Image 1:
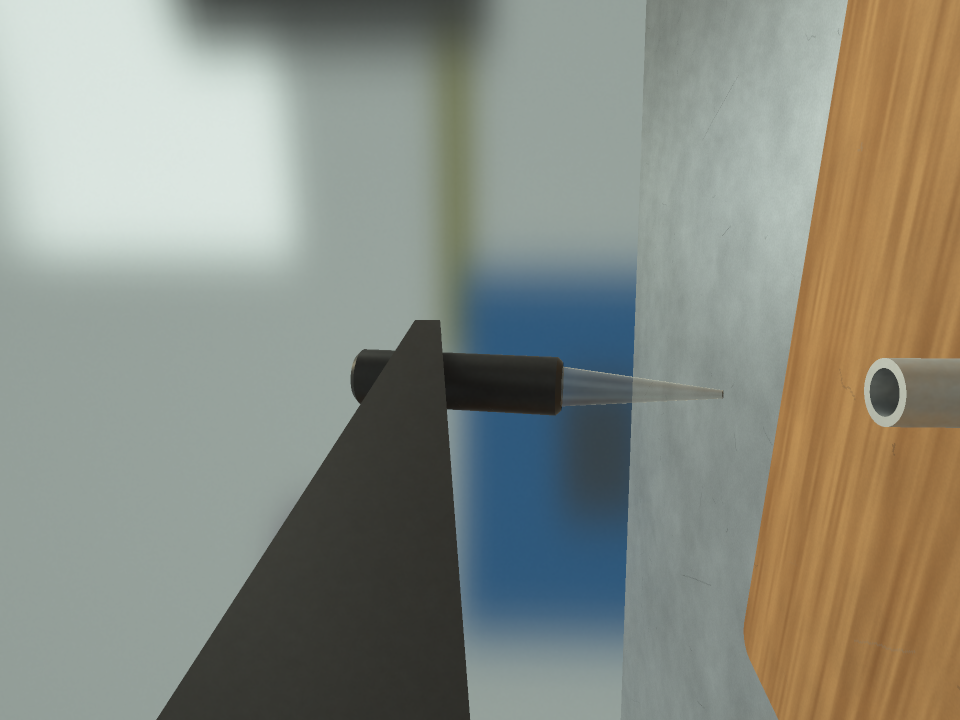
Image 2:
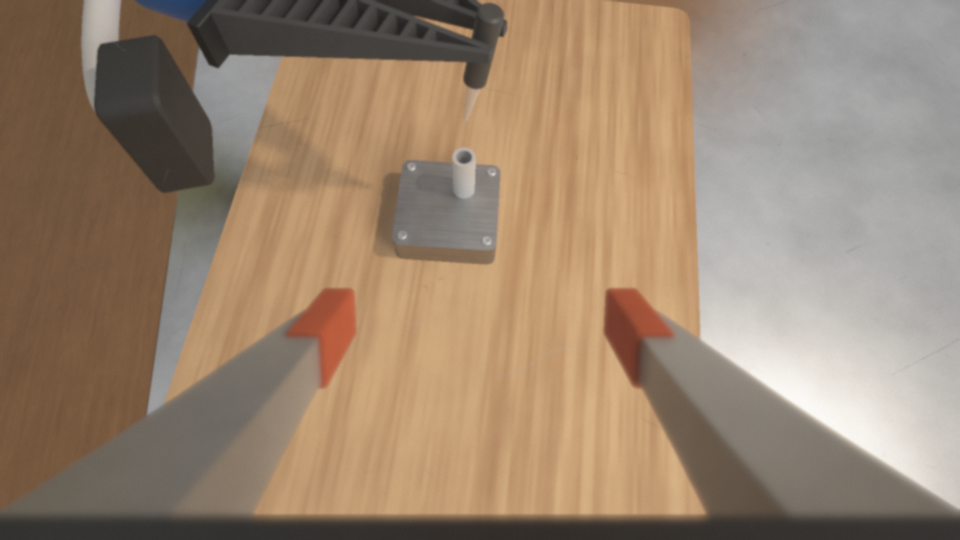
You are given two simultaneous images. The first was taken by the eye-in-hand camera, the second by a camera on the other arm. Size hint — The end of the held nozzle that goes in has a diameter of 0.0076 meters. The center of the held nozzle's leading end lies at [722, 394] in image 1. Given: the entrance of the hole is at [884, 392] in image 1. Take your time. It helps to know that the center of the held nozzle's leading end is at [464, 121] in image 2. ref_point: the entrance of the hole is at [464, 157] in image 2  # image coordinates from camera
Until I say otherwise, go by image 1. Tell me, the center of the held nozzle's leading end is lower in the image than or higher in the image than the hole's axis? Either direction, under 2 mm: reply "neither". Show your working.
Tip at [722, 394], hole at [884, 392]
Gap along the axis ≈ 28.4 mm
Pushed straight in, it lands at [882, 395]
Its miss has a component of 3.5 px down in the image
Scale that way ≈ 5.58 px/mm
Offset = 3.5 / 5.58 = 0.6 mm
Final answer: neither
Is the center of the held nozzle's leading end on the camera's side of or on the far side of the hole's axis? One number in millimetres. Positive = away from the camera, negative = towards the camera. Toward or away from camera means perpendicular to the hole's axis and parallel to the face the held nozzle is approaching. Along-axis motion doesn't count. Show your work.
Image 1: tip at [722, 394], hole at [884, 392]
Image 2: tip at [464, 121], hole at [464, 157]
Let g be the gap along the axis, d the offset away from image 1's camera, and s the offset downward in image 1
s ≈ 0.6 mm
In image 1 it looks 24.6 mm out along the axis: 0.86 g + 0.51 d = 24.6
In image 2 it looks 0.3 mm across the axis (right is positive): 0.97 d - 0.25 s = 0.3
Solving: g = 28.3 mm, d = 0.5 mm
Final answer: 0.5
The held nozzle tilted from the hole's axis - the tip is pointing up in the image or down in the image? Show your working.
Tip at [722, 394]
50 mm back along its center line: [454, 381]
If it were straight, that would be at [448, 391]
The difference has a component of 10.8 px up in the image
At about 5.27 px/mm, that's 10.8 / 5.27 = 2.0 mm
Its back end leans asin(2.0 / 50) = 2° that way, so its tip points down in the image
Final answer: Down
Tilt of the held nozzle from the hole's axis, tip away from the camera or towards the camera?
Towards
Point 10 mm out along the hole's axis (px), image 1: [827, 391]
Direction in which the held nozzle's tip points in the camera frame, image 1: [0.98, 0.04, -0.18]
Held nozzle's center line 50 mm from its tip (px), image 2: [482, 47]
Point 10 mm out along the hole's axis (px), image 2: [464, 145]
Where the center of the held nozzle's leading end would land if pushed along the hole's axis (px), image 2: [464, 156]
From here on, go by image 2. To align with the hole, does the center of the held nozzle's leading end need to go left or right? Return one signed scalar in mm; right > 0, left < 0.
-0.3
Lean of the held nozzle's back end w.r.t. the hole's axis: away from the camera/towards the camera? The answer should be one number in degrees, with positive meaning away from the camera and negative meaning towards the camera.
0
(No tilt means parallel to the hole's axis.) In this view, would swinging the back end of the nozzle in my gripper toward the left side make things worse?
No
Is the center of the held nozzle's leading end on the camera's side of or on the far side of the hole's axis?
Far side
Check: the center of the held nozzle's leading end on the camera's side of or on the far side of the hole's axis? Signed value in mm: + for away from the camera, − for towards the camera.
0.7
